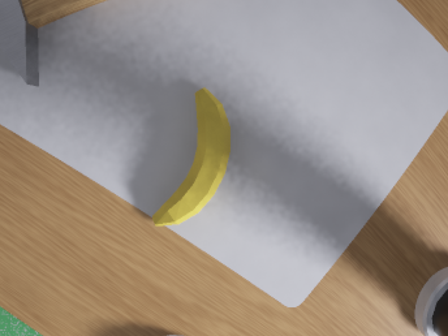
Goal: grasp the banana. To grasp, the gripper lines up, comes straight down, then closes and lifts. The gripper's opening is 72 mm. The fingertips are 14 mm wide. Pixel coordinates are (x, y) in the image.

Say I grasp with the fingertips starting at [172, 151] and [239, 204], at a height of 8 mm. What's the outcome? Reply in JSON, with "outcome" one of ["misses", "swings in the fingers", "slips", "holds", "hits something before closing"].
{"outcome": "holds"}
